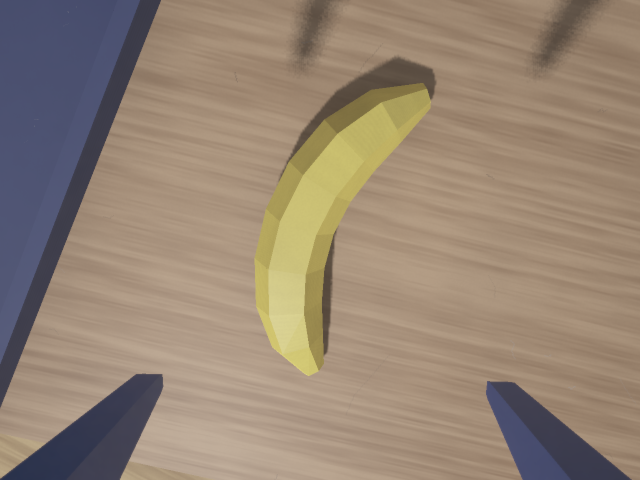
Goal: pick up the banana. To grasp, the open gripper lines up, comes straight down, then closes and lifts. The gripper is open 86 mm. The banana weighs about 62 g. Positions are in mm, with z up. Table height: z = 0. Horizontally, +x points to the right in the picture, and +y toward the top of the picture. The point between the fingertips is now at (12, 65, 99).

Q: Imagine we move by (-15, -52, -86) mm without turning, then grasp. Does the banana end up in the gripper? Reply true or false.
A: false

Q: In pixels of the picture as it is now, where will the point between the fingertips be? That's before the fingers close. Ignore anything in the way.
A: (292, 386)

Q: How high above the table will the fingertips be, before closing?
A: 13 mm

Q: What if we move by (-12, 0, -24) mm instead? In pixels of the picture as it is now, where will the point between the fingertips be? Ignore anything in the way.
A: (287, 343)

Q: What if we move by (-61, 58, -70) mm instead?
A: (164, 146)

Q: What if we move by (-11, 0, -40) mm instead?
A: (294, 322)
